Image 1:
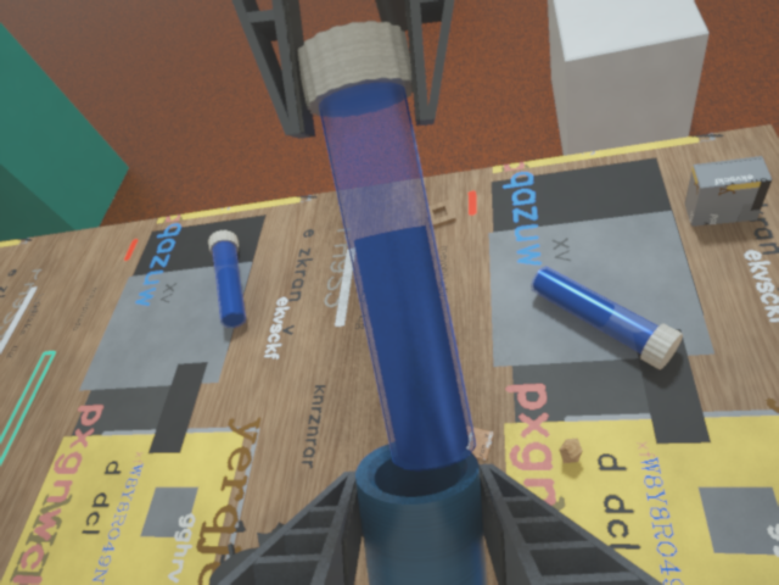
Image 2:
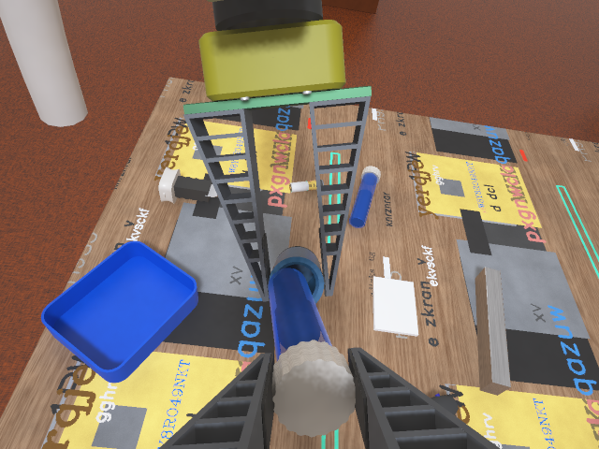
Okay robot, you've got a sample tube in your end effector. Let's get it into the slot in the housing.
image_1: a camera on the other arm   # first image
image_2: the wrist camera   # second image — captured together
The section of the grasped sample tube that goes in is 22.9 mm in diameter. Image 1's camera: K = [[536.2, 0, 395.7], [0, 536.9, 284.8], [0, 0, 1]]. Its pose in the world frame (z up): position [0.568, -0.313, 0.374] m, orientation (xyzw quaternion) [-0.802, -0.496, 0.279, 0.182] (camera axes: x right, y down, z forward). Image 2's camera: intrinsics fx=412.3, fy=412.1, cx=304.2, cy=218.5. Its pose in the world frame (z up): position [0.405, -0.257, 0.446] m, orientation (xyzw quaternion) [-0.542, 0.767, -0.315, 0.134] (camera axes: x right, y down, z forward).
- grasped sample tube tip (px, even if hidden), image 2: (287,286)
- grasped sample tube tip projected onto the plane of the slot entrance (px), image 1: (435,466)
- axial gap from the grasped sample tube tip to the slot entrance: 0.004 m
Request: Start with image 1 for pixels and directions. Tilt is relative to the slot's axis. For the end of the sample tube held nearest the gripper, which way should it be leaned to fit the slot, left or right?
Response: right
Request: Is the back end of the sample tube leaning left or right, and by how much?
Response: Left, 6°
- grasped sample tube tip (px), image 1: (434,453)
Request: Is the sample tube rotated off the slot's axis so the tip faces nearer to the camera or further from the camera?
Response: nearer
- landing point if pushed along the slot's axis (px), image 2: (287,284)
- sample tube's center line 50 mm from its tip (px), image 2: (296,322)
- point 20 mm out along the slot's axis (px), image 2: (295,291)
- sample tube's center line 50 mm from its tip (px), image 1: (397,270)
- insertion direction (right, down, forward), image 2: [-0.01, -0.05, 1.00]
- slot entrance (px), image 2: (296,284)
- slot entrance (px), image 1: (416,467)
